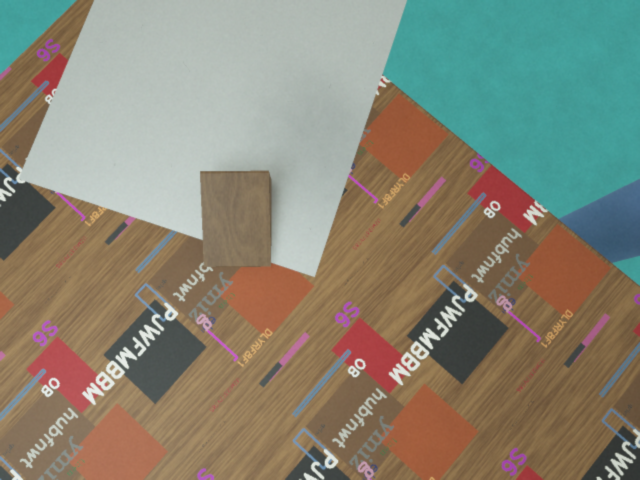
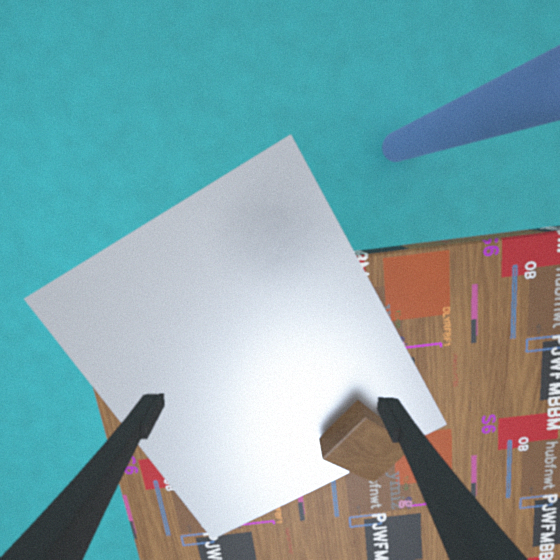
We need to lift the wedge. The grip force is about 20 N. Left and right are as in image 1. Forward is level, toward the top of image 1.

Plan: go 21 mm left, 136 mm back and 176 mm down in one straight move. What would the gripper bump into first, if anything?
Nothing
